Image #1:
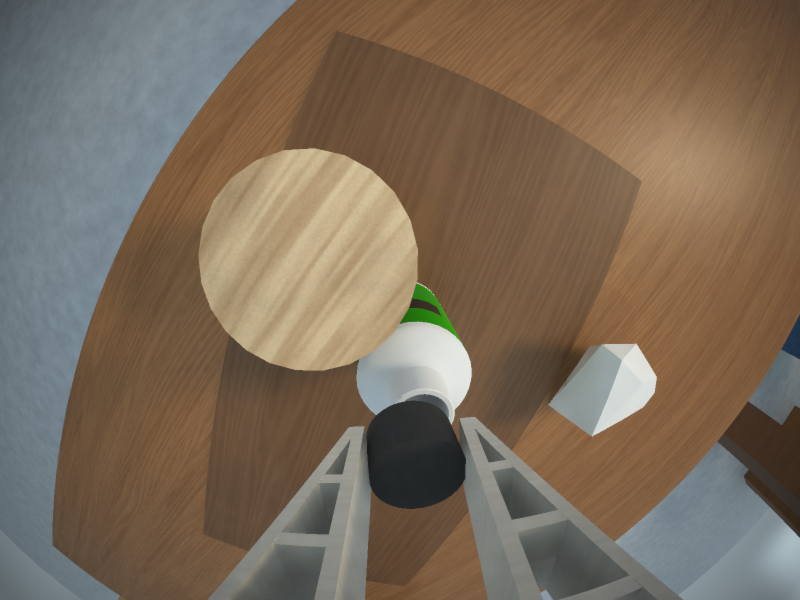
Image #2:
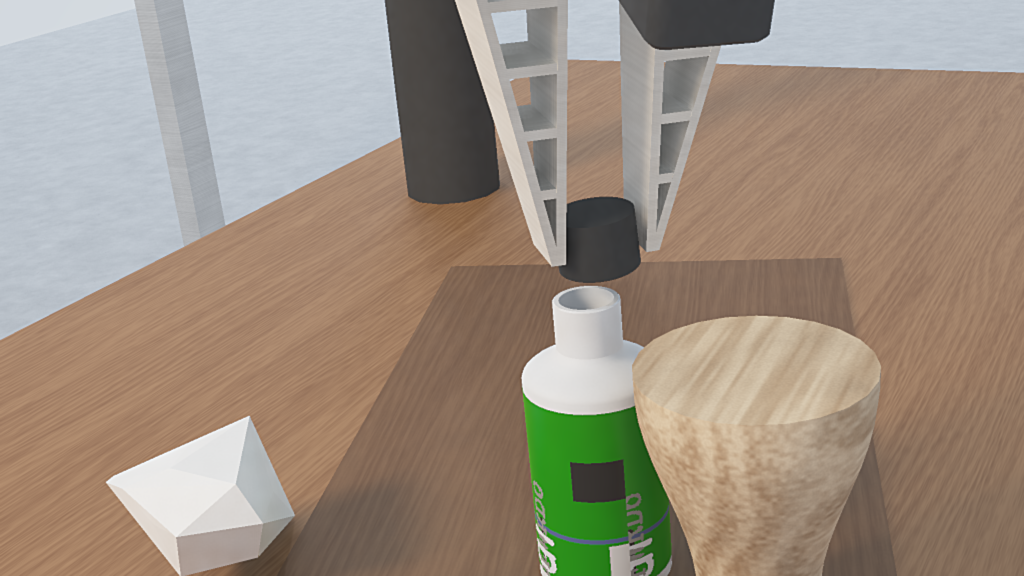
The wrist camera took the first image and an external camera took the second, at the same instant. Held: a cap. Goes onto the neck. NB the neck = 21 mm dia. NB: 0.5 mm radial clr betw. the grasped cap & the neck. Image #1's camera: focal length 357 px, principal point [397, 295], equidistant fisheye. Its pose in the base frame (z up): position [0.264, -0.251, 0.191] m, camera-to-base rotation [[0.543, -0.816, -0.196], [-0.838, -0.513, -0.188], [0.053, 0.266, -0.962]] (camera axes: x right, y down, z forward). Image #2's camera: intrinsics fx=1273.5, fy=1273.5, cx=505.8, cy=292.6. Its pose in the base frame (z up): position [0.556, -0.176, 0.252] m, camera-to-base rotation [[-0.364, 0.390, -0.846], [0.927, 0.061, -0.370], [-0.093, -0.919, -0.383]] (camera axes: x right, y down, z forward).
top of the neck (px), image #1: [422, 416]
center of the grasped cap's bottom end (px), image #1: [409, 436]
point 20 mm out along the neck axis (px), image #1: [430, 457]
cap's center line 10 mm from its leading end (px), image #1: [414, 457]
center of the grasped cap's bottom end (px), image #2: [600, 265]
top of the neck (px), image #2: [586, 298]
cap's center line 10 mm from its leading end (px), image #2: [595, 235]
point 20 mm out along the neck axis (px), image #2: [581, 238]
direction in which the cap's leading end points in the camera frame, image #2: [0.15, 0.90, 0.40]
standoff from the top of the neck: 10.1 mm
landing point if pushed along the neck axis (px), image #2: [602, 296]
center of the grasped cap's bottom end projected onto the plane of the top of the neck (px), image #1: [406, 416]
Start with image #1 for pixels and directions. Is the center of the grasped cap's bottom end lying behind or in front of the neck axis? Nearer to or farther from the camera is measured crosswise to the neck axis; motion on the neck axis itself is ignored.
in front
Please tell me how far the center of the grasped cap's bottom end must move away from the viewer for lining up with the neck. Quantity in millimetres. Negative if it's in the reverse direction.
1.1
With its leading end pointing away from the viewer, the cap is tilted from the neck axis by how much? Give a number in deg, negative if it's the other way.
0
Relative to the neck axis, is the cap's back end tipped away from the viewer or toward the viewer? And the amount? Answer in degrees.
0 deg
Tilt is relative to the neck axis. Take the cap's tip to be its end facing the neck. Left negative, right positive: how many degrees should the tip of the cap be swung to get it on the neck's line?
4°
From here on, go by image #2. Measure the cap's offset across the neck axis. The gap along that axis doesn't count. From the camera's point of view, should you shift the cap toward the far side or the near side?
The near side
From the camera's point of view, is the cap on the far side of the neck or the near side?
The far side
